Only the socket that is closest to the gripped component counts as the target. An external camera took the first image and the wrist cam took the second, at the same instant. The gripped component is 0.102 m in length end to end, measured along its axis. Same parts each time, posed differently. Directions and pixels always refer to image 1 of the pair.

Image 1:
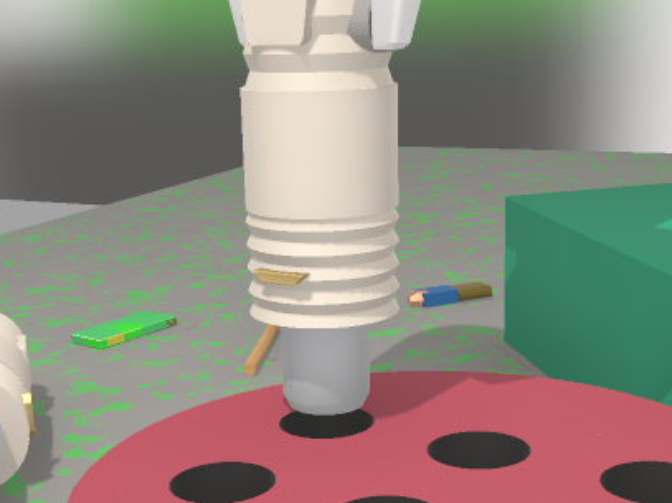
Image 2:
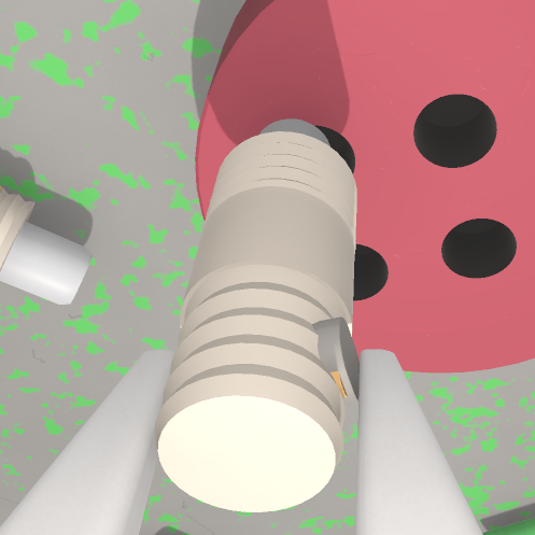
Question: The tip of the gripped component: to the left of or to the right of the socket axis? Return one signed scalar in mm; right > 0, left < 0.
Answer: 0

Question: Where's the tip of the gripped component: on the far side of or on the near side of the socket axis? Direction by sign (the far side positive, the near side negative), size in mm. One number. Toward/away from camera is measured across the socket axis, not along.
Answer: 7

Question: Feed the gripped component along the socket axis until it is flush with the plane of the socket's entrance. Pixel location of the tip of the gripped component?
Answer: (327, 410)

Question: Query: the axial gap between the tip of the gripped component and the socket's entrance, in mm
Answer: 2 mm

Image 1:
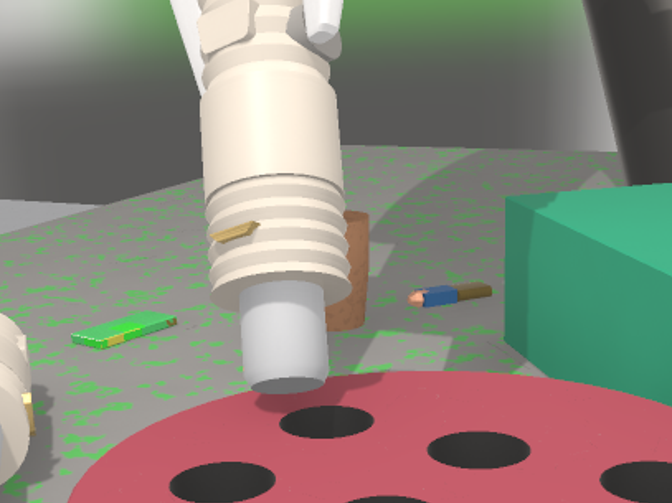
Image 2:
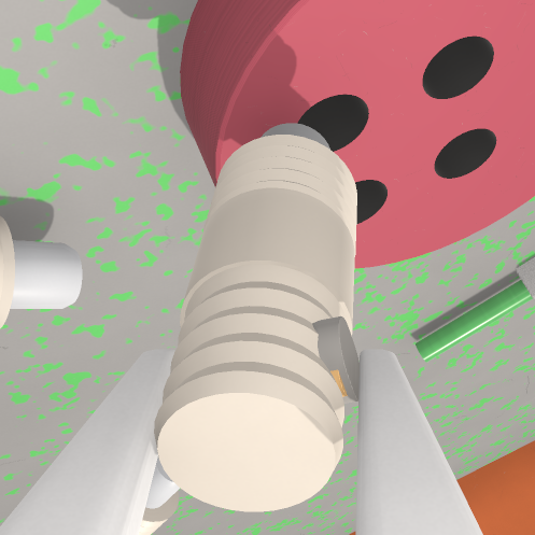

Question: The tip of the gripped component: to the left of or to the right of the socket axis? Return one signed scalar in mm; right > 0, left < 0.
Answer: -9

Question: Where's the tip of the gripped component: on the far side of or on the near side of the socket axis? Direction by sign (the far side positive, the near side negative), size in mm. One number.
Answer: 10

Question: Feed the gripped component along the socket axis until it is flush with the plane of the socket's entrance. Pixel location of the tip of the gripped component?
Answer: (288, 409)

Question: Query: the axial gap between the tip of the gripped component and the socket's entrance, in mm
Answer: 6 mm

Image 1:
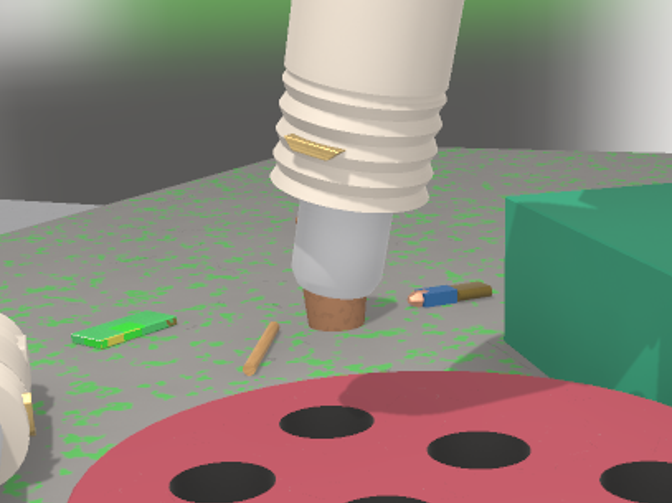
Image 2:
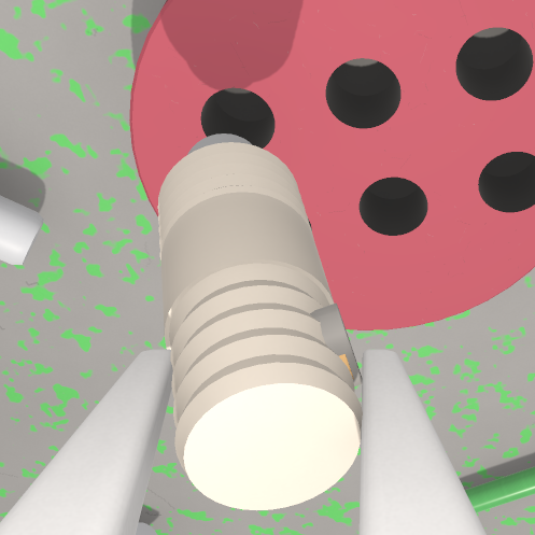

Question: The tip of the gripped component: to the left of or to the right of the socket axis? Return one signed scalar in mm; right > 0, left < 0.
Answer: 3

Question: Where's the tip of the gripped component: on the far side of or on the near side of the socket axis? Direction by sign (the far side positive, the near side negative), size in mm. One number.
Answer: 2

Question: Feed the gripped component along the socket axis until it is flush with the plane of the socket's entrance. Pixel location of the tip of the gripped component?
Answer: (340, 417)

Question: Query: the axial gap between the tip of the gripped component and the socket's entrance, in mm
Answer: 31 mm

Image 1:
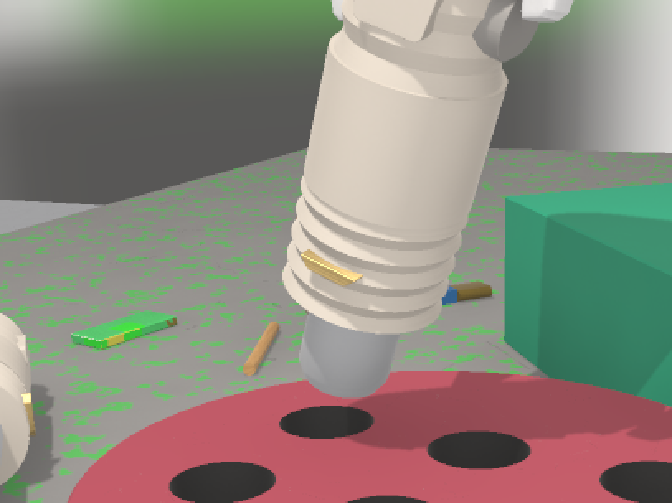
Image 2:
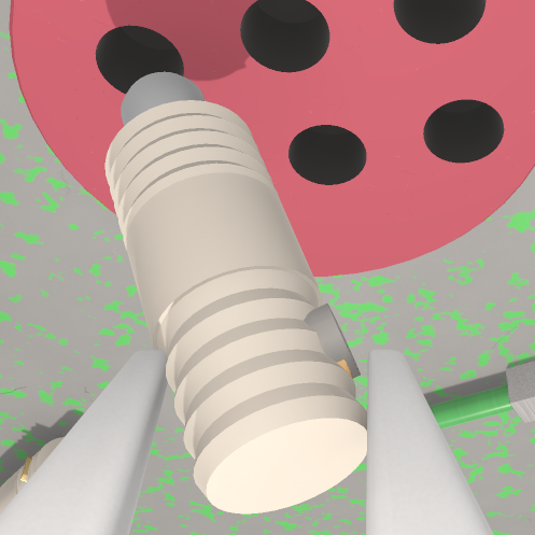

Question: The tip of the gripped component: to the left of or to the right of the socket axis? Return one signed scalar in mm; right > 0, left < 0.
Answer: 4

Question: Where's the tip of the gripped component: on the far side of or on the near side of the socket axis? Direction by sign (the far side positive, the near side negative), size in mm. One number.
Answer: -6

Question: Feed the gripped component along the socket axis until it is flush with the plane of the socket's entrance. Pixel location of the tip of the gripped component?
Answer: (343, 430)

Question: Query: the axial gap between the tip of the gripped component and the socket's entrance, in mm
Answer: 13 mm

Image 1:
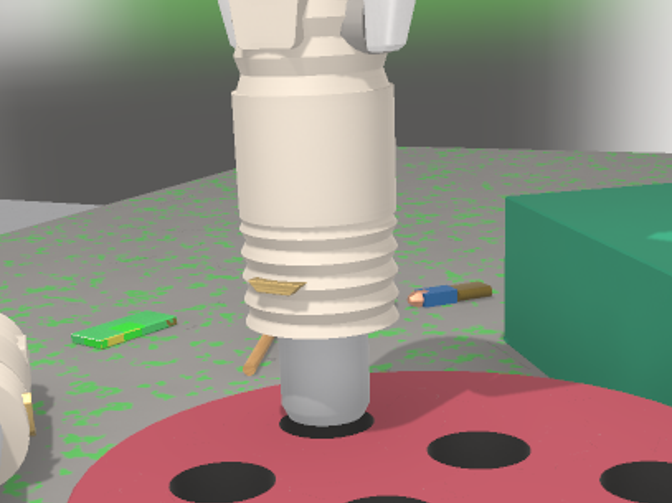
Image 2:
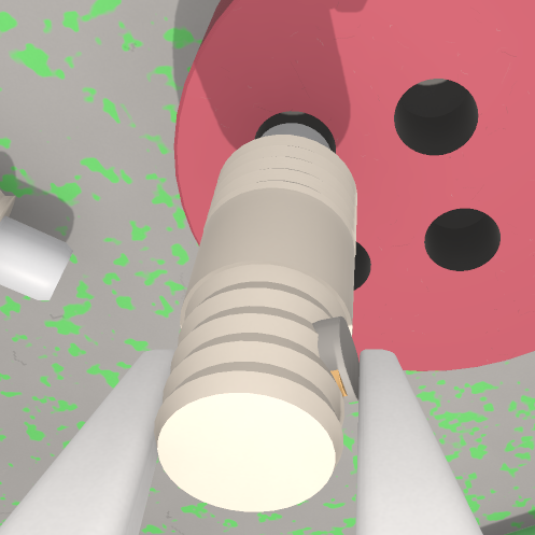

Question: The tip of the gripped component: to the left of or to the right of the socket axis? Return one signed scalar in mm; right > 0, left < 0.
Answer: 0

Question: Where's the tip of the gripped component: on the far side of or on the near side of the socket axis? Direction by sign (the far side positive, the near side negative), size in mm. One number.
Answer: 0

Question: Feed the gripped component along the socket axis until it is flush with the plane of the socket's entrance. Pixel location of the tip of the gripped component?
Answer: (326, 421)

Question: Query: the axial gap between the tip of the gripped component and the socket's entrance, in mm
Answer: 2 mm
